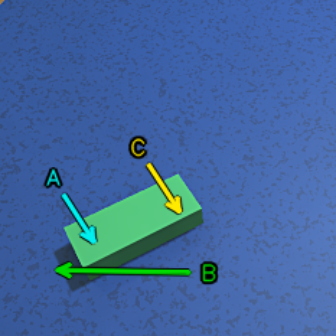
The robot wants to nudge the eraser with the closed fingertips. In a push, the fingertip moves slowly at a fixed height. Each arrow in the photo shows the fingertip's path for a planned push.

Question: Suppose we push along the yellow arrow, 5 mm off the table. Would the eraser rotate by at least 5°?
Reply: Yes.

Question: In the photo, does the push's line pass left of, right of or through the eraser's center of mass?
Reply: Right of it

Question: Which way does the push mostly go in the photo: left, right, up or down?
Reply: down
